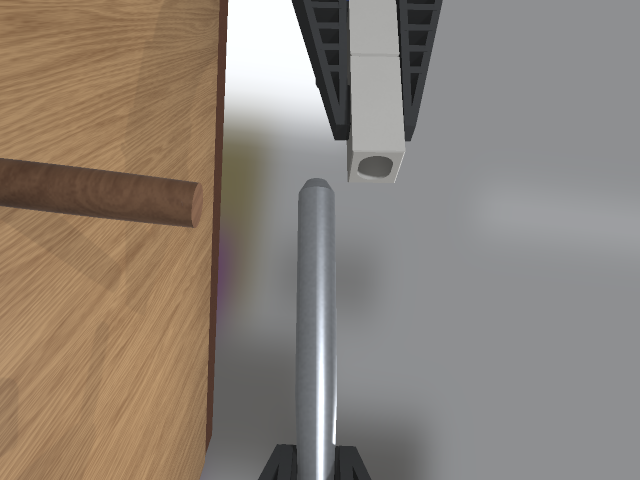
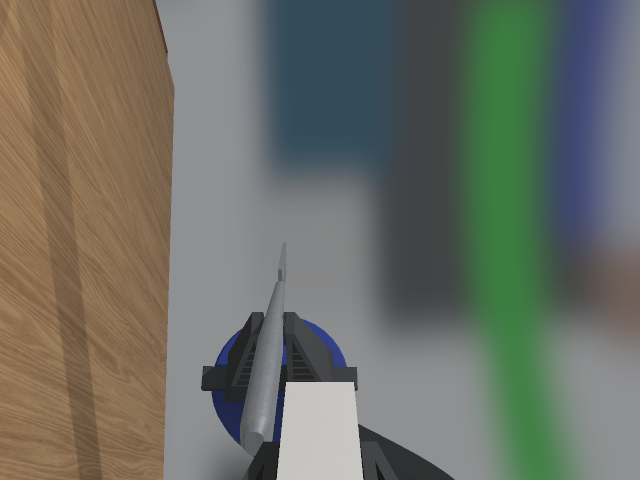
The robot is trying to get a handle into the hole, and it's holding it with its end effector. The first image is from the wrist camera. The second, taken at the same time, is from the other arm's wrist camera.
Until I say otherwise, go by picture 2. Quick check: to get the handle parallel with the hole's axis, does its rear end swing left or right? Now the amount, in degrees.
0.0 degrees
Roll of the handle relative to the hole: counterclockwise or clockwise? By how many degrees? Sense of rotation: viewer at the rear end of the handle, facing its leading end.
1.2 degrees counterclockwise
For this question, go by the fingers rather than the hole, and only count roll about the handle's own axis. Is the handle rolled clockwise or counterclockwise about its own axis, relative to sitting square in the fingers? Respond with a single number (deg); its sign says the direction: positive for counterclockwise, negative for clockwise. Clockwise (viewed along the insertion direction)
0.0
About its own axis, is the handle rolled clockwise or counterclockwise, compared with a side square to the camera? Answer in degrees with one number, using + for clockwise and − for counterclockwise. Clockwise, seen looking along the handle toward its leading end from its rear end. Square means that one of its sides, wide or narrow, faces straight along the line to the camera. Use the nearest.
8.6
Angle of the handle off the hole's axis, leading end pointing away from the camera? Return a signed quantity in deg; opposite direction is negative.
-0.3
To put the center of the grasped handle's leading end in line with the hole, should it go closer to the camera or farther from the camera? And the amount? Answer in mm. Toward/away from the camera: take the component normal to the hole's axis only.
26.3 mm closer
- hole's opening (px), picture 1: [374, 168]
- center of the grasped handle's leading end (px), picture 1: [316, 185]
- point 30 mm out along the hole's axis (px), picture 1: [378, 255]
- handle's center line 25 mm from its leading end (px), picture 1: [316, 273]
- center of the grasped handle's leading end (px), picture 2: [254, 444]
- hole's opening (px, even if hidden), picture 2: [320, 417]
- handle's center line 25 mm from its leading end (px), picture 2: [262, 393]
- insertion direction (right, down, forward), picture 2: [0.00, 0.35, -0.94]
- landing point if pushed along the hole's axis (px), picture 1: [316, 125]
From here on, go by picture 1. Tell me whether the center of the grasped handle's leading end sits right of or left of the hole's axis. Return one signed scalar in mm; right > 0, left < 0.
-17.3
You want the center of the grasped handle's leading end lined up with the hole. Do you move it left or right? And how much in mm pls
17.3 mm right
